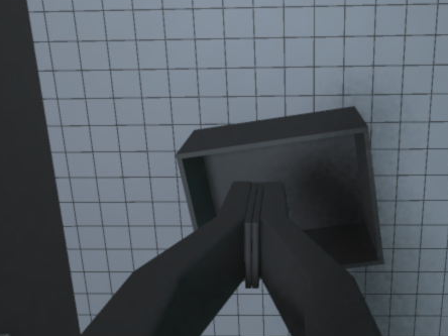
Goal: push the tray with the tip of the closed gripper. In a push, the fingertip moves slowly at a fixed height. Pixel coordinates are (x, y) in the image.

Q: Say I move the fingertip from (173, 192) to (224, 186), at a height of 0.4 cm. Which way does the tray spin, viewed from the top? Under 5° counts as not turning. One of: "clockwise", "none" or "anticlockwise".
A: none
